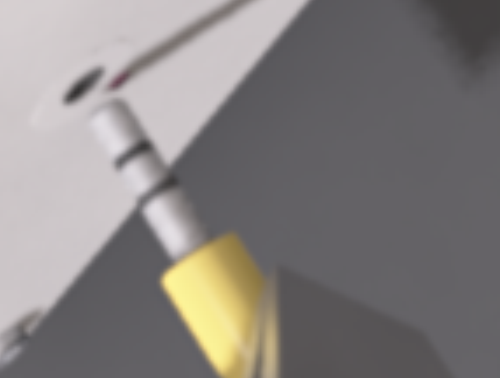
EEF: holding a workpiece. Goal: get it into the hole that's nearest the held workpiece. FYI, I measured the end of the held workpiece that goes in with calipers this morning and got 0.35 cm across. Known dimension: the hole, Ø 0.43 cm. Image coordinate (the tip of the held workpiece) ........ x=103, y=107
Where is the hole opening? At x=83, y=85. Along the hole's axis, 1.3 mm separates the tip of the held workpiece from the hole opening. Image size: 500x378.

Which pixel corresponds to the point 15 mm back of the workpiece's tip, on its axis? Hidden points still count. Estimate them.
x=206, y=268
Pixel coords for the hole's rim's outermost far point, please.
x=89, y=92
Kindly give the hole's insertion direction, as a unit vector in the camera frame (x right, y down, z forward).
[-0.66, -0.67, 0.36]
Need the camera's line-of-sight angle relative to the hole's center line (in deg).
71°
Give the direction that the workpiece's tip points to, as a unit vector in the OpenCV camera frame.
[-0.55, -0.78, 0.30]
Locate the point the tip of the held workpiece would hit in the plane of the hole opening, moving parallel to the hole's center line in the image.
x=93, y=95
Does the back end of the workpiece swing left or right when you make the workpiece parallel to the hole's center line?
Right
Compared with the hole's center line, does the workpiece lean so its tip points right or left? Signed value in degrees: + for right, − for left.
8
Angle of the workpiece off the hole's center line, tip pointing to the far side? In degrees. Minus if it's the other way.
-5
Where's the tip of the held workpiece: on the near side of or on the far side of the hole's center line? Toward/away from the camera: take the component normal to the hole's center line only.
Far side
